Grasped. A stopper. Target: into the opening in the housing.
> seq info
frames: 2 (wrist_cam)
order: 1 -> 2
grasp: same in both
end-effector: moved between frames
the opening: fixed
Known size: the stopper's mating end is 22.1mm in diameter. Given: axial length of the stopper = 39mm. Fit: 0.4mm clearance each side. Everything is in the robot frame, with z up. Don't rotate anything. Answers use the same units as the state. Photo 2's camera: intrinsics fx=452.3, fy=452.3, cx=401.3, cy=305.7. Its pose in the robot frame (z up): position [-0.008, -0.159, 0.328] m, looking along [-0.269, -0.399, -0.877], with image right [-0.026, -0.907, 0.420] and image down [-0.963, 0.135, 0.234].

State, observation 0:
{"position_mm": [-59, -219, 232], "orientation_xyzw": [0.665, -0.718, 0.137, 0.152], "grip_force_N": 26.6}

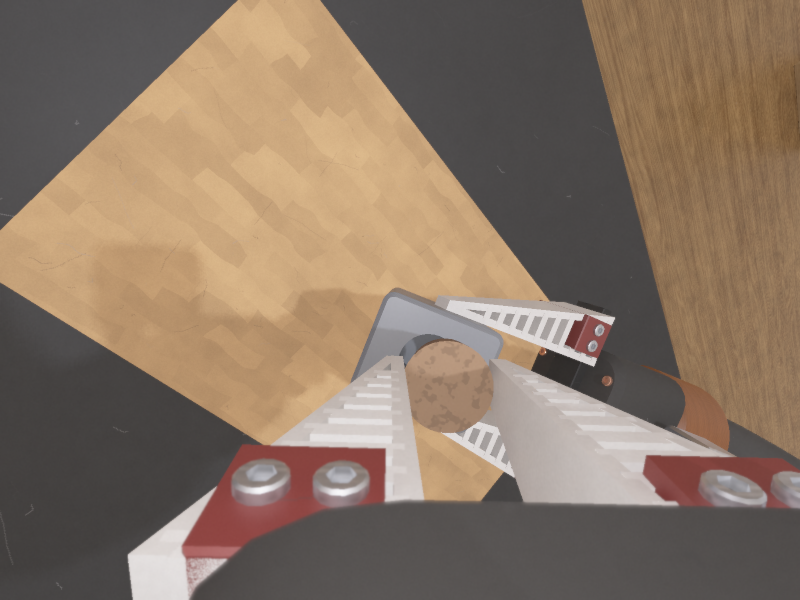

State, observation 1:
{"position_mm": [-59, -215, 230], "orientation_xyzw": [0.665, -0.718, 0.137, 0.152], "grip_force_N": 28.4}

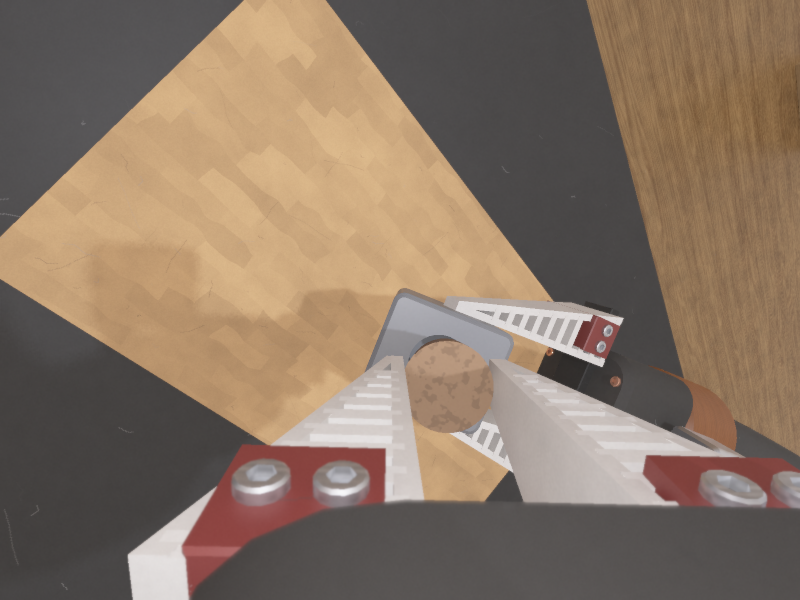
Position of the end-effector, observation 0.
[-59, -219, 232]
